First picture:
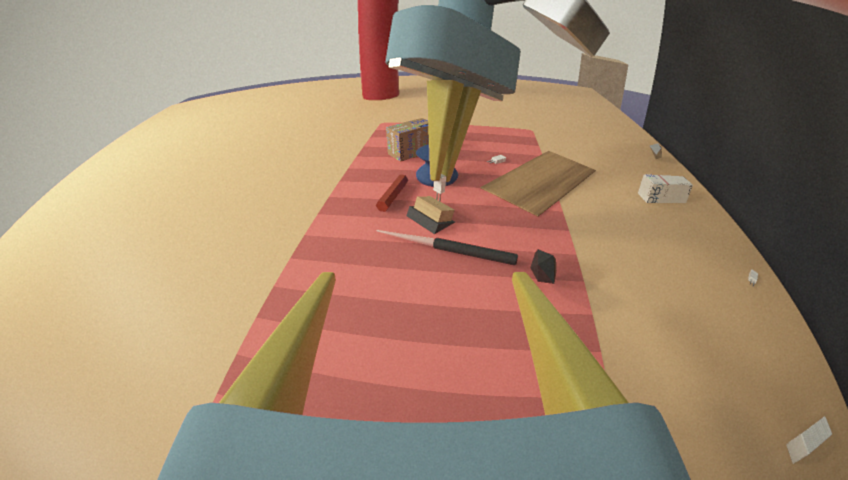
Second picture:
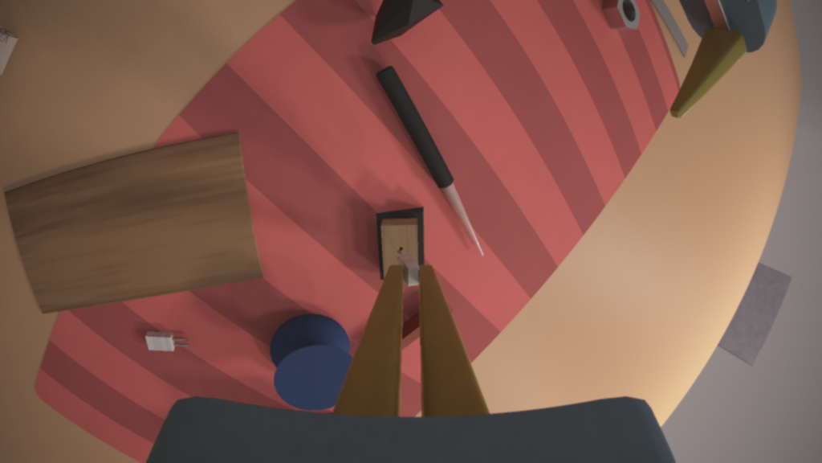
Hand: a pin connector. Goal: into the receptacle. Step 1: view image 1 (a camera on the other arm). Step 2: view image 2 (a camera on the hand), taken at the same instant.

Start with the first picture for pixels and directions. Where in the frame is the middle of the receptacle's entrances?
(436, 203)
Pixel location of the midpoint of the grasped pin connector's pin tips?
(438, 200)
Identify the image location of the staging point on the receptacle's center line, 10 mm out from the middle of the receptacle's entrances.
(440, 192)
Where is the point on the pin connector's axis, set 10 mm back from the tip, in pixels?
(439, 189)
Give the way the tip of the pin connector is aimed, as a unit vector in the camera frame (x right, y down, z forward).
[-0.05, 0.81, 0.58]
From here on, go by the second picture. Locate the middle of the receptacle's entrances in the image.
(400, 252)
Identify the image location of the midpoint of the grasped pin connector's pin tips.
(398, 254)
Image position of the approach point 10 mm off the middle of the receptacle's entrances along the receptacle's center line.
(400, 261)
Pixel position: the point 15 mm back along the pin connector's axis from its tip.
(408, 268)
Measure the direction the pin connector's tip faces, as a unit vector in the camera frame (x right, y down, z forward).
[-0.28, -0.31, 0.91]
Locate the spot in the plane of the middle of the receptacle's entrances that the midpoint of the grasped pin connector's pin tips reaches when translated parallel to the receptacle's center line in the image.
(398, 252)
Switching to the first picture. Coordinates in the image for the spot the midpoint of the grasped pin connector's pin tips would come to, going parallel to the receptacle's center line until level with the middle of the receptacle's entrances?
(437, 203)
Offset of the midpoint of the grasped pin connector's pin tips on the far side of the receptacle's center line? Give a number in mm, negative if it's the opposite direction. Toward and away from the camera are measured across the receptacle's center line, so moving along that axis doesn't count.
0.7
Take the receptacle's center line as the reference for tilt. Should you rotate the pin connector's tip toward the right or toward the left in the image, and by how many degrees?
Toward the left, 10°
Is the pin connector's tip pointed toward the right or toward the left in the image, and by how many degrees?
Toward the right, 10°
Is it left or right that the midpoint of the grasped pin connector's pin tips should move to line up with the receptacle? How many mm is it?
0.6 mm left
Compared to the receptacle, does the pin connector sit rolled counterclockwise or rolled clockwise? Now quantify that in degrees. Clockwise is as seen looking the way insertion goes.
2 degrees clockwise
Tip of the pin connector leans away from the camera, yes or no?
Yes
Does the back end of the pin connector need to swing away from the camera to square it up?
Yes
